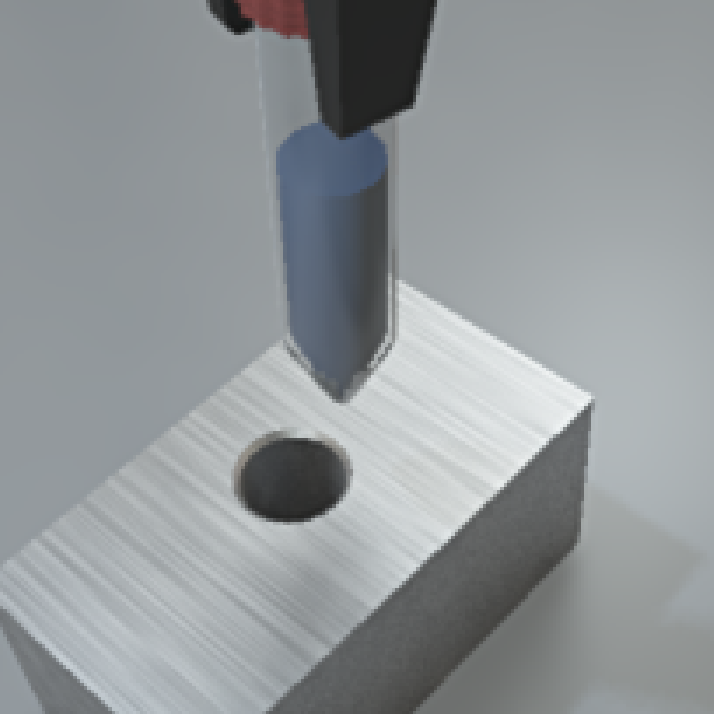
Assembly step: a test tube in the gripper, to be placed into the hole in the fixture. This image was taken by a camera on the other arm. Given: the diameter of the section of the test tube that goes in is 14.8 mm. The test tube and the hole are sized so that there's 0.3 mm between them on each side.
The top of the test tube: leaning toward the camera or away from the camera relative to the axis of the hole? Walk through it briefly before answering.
If it were straight, the test tube would be seen about 41° from end-on
It's seen about 37° from end-on
Its top leans 41 - 37 = 4° toward the camera, so its tip points away from the camera
=> Toward
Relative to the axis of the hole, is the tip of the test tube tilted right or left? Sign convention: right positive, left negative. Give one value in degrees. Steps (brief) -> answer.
Tip at [342, 392]
30 mm back along its center line: [335, 239]
If it were straight, that would be at [324, 228]
The difference has a component of 9.1 px right
At about 8.41 px/mm, that's 9.1 / 8.41 = 1.1 mm
Its top leans asin(1.1 / 30) = 2° that way, so its tip points left
=> -2
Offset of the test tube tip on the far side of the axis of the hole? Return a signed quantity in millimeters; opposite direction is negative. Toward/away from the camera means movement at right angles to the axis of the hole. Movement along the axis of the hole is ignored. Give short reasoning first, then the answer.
Tip at [342, 392], hole at [292, 474]
Gap along the axis ≈ 14.9 mm
Pushed straight in, it lands at [349, 460]
Its miss has a component of 6.2 px away from the camera
Scale that way ≈ 5.53 px/mm
Offset = 6.2 / 5.53 = 1.1 mm
=> +1.1
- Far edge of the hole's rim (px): [287, 433]
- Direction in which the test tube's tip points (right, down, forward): [0.00, 0.63, 0.77]
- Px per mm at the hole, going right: 7.0
